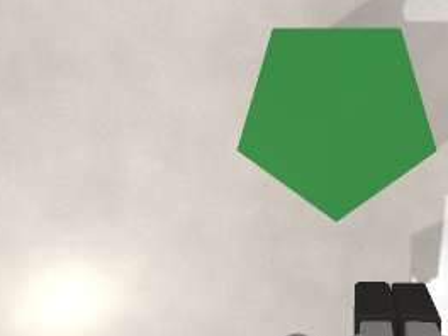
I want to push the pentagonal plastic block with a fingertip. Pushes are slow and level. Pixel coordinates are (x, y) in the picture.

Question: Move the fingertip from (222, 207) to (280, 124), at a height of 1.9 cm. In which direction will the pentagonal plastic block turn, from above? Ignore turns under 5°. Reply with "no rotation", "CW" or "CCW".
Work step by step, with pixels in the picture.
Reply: In the picture, it goes mostly up.
The center of mass is at (339, 119).
The push's line passes left of the center of mass.
Pushing up, left of the center of mass, turns it clockwise.
Answer: CW
